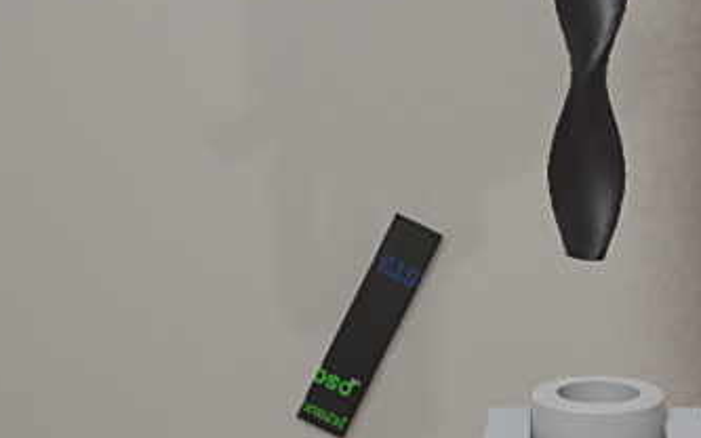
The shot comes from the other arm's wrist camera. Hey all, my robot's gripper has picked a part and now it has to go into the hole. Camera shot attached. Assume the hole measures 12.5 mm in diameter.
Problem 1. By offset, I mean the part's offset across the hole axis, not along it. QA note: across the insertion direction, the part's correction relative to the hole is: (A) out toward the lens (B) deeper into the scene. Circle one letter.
B

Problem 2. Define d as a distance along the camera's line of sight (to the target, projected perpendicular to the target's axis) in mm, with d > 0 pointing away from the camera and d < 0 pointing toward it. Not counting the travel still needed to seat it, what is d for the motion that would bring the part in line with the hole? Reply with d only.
2.0

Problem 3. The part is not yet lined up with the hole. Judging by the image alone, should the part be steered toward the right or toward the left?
Toward the right

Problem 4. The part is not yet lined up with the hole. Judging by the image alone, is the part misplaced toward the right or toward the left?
Toward the left

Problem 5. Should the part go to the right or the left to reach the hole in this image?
The right
